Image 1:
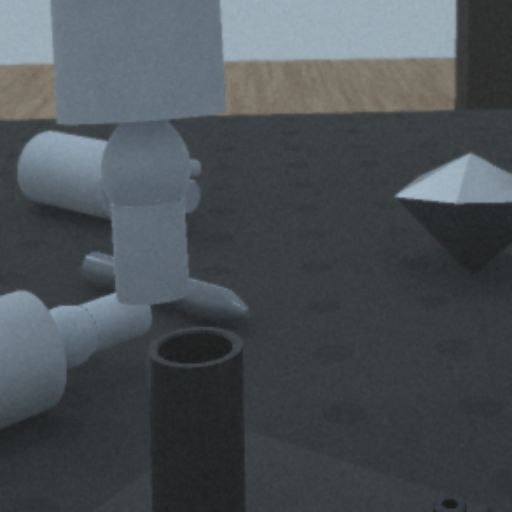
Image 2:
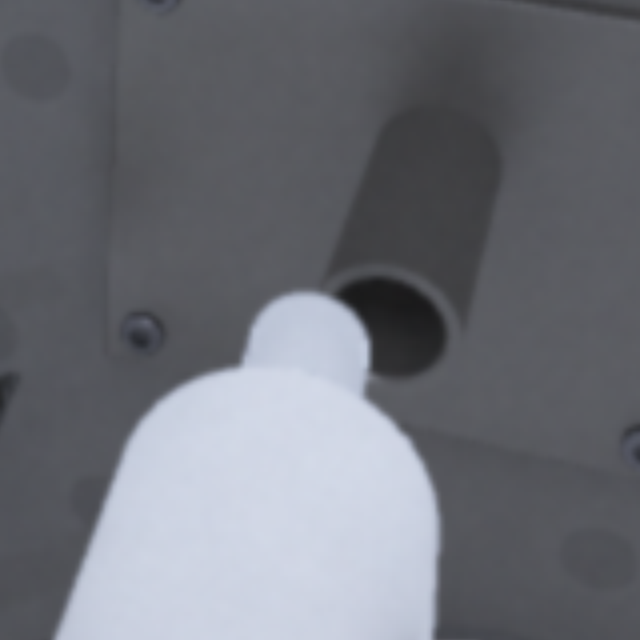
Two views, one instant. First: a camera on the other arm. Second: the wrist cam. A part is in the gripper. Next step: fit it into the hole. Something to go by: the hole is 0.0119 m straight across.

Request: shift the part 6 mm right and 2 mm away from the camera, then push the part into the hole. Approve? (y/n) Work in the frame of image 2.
No. Swing the part's rear end 4° left and 8° away from the camera, pivoting on its tip. Then make that move, and slide it straight in.
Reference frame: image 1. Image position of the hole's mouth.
(195, 346)
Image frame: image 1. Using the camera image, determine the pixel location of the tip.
(153, 296)
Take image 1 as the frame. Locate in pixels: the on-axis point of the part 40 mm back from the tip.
(139, 42)
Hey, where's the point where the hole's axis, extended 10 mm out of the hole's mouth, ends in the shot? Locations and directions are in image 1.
(194, 287)
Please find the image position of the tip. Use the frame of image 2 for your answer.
(309, 345)
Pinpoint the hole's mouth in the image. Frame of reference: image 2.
(385, 330)
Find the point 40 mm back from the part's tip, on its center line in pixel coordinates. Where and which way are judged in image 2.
(255, 606)
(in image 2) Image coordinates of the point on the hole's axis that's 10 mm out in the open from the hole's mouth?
(367, 390)
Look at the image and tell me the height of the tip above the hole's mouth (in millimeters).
10 mm
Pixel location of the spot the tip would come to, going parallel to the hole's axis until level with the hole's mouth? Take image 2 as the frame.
(330, 289)
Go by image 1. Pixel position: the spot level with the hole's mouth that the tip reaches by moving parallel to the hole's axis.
(154, 355)
